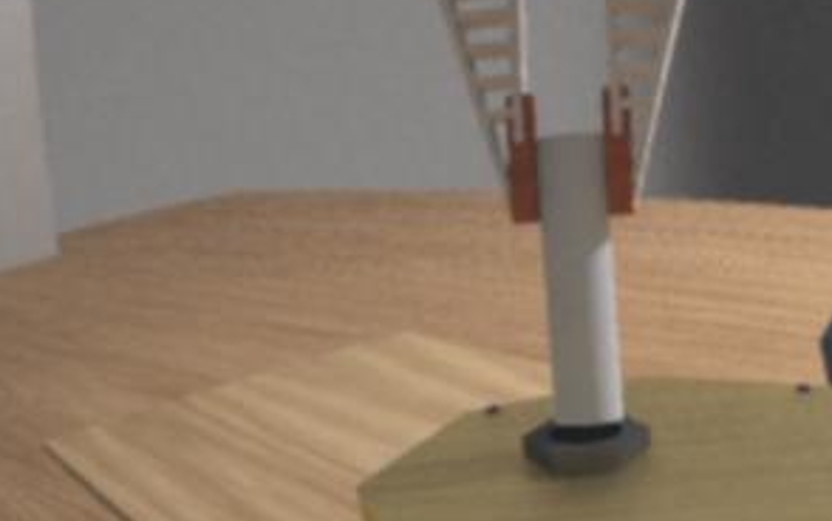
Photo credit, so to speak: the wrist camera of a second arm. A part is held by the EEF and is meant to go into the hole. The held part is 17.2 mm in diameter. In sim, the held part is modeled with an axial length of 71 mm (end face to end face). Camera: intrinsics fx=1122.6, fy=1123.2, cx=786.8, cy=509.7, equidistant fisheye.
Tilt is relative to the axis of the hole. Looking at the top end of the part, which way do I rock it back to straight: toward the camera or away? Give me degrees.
Toward the camera, 11°
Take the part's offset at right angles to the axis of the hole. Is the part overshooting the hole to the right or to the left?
right
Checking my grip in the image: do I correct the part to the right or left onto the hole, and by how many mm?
Left, 1 mm
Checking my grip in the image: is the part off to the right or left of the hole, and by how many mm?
Right, 1 mm
